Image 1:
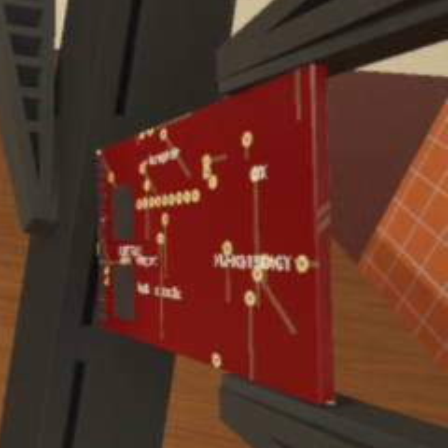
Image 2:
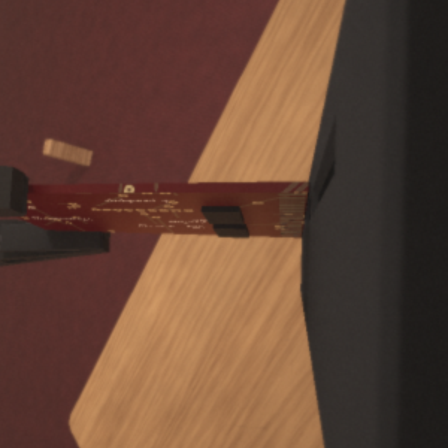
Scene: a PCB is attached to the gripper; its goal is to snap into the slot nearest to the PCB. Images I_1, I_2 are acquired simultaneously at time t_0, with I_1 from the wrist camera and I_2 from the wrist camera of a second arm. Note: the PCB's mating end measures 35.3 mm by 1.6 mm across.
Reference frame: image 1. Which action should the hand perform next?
Roll the PCB 9 degrees clockwise, as seen from its rear end. Then push it straight in.
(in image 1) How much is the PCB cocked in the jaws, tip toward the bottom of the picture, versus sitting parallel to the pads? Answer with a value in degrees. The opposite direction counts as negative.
1
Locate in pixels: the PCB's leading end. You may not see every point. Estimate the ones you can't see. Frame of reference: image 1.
(101, 238)
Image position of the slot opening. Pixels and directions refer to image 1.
(101, 238)
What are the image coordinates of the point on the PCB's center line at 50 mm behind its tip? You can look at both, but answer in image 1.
(262, 233)
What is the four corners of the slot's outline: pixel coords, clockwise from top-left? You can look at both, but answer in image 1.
(110, 150), (120, 152), (93, 325), (83, 324)
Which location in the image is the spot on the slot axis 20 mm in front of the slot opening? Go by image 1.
(148, 238)
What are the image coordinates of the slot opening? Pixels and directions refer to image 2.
(307, 215)
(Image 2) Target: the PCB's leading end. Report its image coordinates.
(305, 215)
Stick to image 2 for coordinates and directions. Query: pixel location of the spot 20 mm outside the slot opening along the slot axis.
(190, 215)
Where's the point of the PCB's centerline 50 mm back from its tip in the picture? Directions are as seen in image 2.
(48, 211)
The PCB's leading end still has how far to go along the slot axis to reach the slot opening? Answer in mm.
0.3 mm
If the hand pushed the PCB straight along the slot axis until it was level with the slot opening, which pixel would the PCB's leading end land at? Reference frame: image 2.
(307, 215)
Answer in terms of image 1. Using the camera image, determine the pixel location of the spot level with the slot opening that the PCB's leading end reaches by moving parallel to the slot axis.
(101, 238)
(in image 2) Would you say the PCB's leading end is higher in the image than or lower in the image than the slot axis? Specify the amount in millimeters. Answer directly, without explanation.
Higher, 0.1 mm
